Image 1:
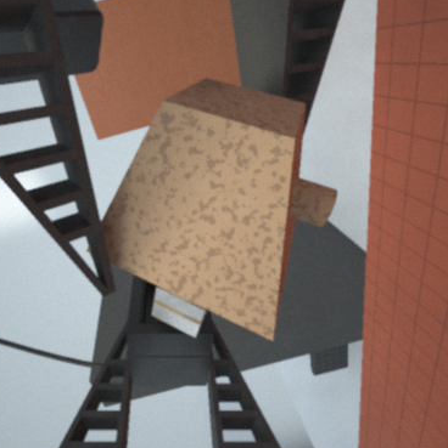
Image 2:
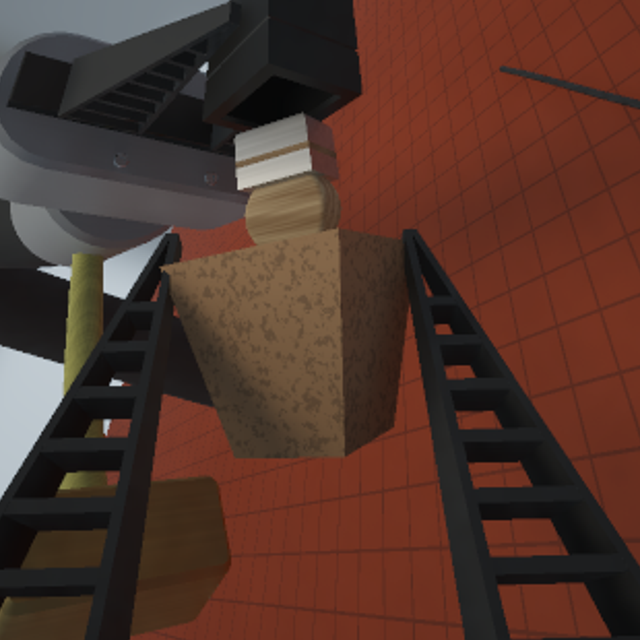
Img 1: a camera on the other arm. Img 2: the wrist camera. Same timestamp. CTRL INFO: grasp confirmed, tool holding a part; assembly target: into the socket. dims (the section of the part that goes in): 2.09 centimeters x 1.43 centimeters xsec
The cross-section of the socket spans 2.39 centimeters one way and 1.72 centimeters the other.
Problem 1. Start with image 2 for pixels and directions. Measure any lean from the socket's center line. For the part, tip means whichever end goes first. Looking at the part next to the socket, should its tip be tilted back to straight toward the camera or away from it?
Its tip should be tilted back away from the camera.
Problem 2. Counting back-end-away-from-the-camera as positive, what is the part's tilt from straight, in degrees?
6 degrees
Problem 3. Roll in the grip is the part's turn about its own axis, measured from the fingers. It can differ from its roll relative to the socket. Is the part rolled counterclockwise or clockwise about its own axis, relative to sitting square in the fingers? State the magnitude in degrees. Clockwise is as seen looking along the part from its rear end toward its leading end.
31° counterclockwise
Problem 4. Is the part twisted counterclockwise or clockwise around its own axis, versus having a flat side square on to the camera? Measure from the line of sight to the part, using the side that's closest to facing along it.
counterclockwise
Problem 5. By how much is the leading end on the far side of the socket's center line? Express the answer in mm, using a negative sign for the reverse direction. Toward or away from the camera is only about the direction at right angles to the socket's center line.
8
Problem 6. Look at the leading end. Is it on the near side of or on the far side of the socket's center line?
far side
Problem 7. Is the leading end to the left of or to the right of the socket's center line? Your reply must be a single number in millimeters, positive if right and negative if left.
1
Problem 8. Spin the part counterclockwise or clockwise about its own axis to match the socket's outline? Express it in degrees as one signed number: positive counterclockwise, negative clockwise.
25
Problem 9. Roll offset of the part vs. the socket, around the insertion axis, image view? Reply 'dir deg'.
cw 25
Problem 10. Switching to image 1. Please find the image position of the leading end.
[186, 301]
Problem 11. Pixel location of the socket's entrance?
[169, 289]
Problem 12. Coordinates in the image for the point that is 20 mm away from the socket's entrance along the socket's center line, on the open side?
[169, 246]
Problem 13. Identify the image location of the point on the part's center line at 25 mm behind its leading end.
[201, 246]
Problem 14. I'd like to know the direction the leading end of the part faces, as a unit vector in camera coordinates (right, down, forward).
[-0.14, 0.80, 0.58]
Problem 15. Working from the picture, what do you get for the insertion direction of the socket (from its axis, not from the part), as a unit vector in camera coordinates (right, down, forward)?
[0.00, 0.83, 0.56]
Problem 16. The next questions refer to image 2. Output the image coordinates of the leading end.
[283, 130]
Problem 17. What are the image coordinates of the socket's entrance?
[279, 108]
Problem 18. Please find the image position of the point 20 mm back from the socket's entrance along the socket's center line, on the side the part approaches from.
[279, 187]
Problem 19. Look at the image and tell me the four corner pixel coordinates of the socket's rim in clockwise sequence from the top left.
[226, 118], [274, 77], [336, 97], [282, 133]
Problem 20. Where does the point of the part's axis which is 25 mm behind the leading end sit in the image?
[294, 230]
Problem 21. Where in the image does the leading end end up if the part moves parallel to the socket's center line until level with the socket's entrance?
[283, 123]
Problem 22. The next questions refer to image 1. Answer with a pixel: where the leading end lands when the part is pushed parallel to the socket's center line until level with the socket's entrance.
[185, 305]
